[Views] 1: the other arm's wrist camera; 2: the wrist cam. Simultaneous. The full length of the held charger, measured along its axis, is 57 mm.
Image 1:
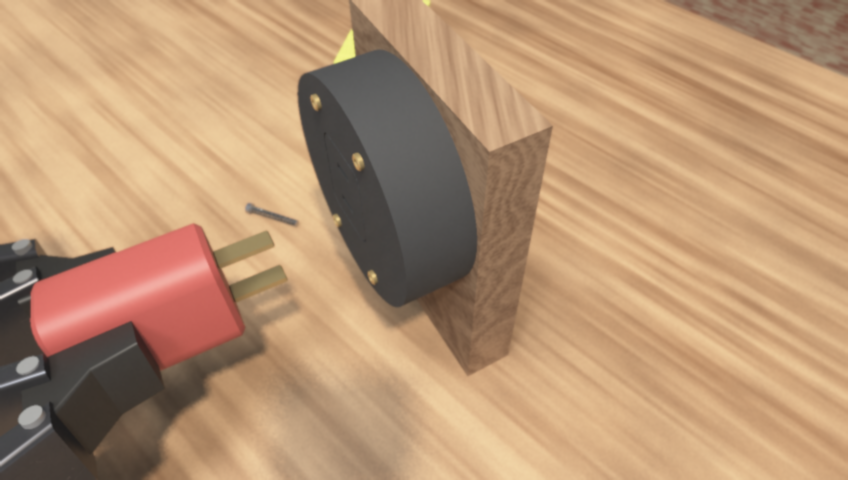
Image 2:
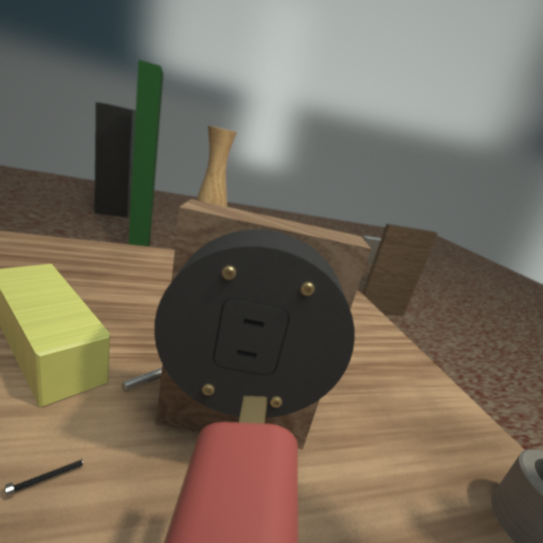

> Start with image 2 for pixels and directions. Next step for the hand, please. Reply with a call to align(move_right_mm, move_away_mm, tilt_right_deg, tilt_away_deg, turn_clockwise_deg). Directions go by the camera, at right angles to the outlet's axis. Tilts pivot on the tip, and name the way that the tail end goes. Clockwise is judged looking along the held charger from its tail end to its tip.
align(-4.6, -9.4, 2, -1, 12)
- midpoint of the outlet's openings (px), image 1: (345, 188)
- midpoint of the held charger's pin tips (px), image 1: (278, 255)
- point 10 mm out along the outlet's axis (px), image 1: (311, 202)
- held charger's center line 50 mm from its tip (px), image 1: (90, 332)
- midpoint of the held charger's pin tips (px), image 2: (256, 414)
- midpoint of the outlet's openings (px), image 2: (250, 339)
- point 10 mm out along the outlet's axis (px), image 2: (247, 356)
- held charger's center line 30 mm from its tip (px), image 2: (239, 530)
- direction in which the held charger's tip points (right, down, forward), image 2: [0.05, -0.39, 0.92]
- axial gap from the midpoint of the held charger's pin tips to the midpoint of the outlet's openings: 24 mm
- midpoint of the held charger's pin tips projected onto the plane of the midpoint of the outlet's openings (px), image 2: (260, 363)
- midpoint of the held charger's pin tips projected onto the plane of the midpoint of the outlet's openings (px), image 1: (356, 222)
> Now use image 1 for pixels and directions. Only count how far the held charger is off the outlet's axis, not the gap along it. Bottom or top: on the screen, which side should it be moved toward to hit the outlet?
top
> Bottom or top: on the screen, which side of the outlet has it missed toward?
bottom
